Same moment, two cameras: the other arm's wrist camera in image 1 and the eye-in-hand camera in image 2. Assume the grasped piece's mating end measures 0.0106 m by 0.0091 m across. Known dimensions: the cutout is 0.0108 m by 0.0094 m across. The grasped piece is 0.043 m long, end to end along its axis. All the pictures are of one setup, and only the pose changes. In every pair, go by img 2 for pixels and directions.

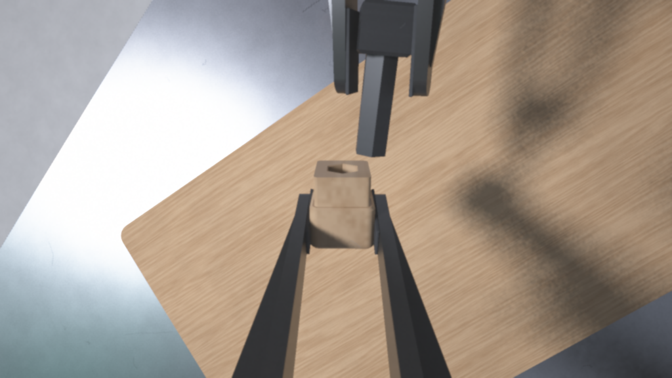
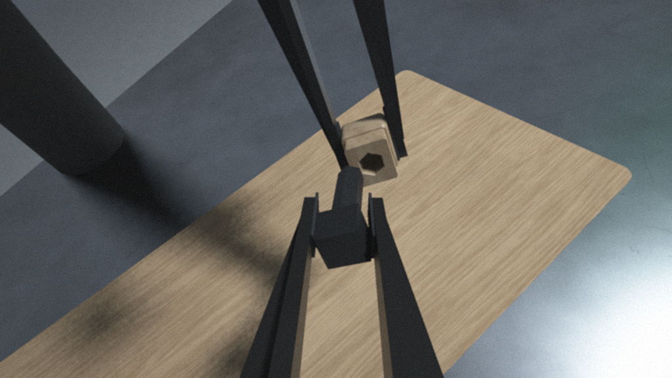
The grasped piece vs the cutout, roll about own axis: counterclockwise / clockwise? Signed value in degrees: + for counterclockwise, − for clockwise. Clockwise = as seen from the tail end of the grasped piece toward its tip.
1

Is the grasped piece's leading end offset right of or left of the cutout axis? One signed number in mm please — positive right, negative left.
-8.7

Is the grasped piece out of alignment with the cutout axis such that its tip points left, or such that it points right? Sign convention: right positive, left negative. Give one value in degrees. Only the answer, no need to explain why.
5

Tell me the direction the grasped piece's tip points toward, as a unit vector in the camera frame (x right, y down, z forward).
[0.10, -0.57, 0.82]

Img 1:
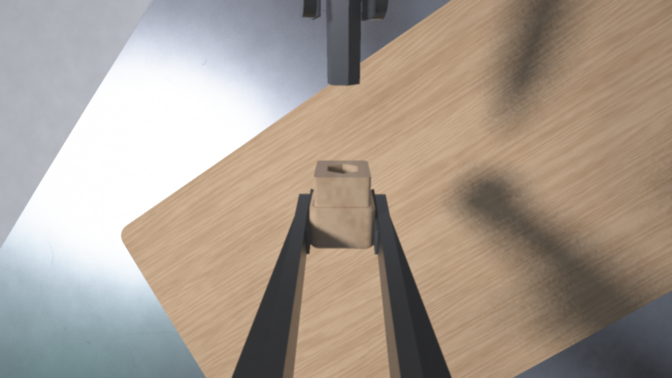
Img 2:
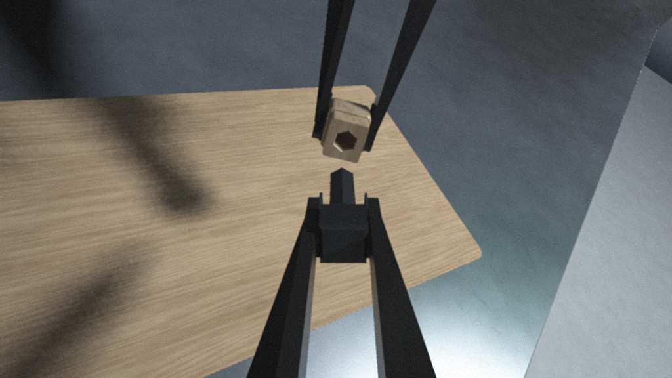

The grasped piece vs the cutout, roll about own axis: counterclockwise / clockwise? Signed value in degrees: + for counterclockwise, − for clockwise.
15

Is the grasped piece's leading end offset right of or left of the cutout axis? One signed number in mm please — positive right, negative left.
-1.3

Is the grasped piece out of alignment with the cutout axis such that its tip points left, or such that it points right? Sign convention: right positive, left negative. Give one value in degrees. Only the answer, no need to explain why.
-1

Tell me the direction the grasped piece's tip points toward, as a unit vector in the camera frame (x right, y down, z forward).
[0.00, -0.50, 0.86]
